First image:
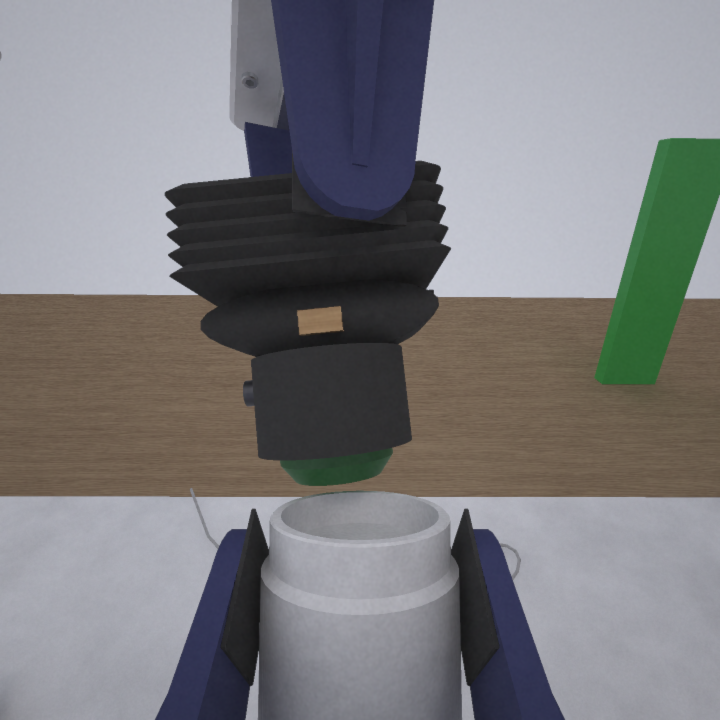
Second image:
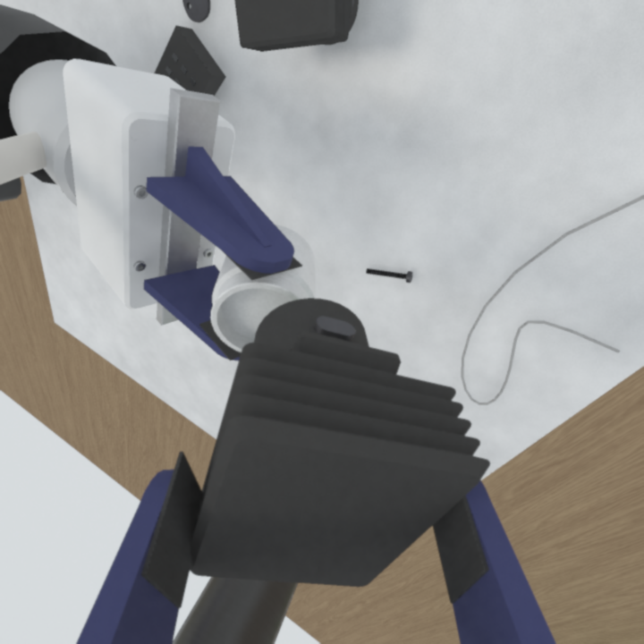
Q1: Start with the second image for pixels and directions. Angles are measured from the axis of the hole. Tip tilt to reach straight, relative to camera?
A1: 6° toward the camera.
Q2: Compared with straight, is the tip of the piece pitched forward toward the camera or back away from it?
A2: The tip is pitched back away from the camera.
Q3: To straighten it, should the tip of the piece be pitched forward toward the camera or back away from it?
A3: The tip should be pitched forward toward the camera.
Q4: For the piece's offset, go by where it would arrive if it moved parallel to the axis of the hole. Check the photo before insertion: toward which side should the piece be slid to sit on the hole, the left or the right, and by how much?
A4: The left, 17.5 mm
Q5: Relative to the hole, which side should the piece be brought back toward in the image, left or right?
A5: Left
